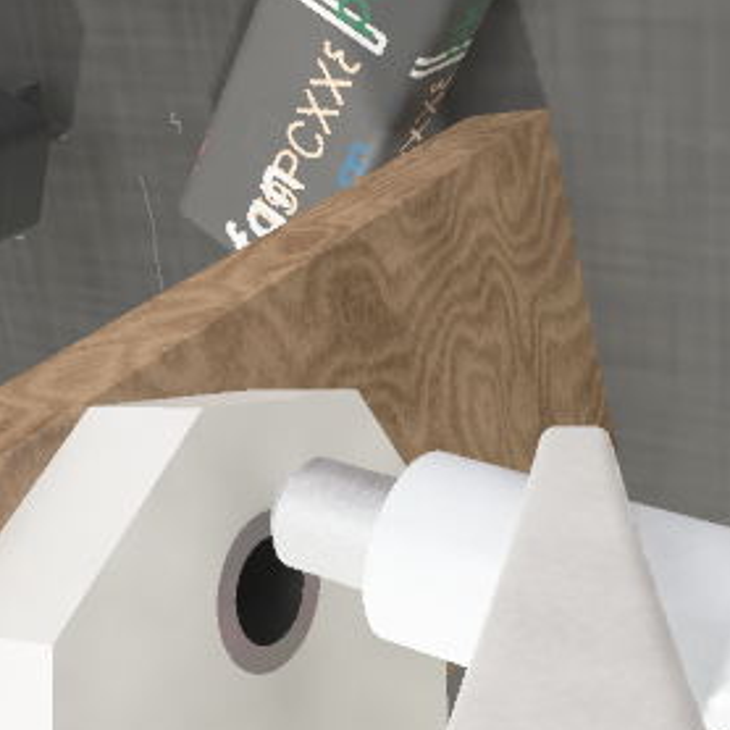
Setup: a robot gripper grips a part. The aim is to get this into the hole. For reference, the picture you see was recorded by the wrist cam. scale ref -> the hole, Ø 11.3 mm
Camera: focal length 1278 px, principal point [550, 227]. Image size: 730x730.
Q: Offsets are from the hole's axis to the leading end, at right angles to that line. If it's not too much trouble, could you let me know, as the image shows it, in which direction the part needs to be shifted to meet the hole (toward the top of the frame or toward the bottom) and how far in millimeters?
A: Toward the bottom of the frame, 8 mm
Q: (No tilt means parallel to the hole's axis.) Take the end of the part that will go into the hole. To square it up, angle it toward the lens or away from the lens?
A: Away from the lens
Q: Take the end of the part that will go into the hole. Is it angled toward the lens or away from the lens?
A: Toward the lens
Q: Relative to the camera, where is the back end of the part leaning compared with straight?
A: Away from the camera
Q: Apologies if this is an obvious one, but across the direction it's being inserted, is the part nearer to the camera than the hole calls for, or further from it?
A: nearer
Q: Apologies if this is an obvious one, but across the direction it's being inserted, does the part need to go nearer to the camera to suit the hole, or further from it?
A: further
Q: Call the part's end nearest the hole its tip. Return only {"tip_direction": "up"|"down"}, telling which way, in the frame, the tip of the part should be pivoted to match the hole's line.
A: {"tip_direction": "down"}
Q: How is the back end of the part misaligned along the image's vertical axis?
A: Tilted down
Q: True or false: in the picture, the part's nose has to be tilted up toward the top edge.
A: False
